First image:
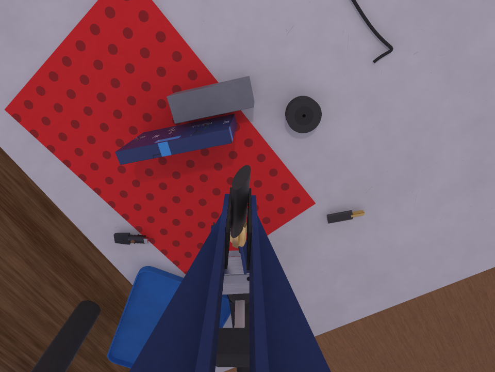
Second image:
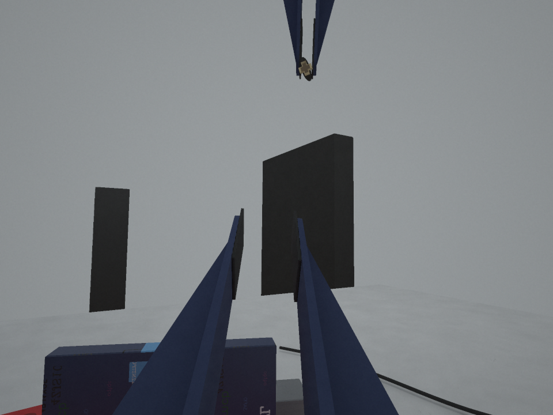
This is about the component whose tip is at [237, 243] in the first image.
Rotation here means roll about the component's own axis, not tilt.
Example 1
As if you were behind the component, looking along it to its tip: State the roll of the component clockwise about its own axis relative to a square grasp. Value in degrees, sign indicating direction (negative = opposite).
20.6
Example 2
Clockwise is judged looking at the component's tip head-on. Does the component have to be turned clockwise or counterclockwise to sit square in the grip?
Clockwise
